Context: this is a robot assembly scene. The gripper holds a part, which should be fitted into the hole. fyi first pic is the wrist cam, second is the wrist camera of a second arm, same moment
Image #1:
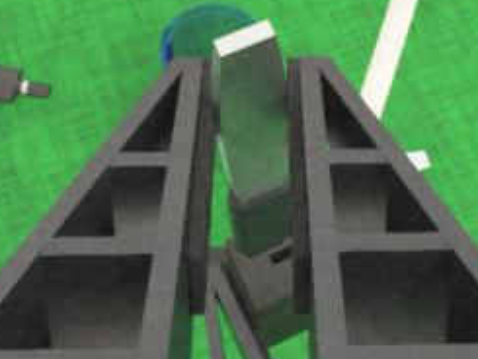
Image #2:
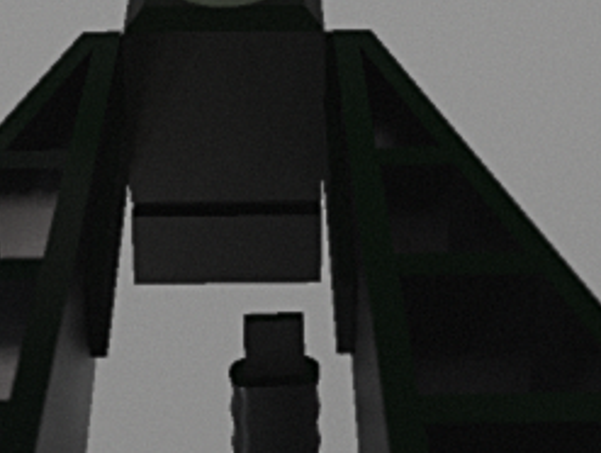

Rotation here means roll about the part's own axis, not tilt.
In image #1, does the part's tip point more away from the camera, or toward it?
Away
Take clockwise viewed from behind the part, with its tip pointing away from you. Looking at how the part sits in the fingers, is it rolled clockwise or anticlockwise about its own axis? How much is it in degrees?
Anticlockwise, 22.8 deg
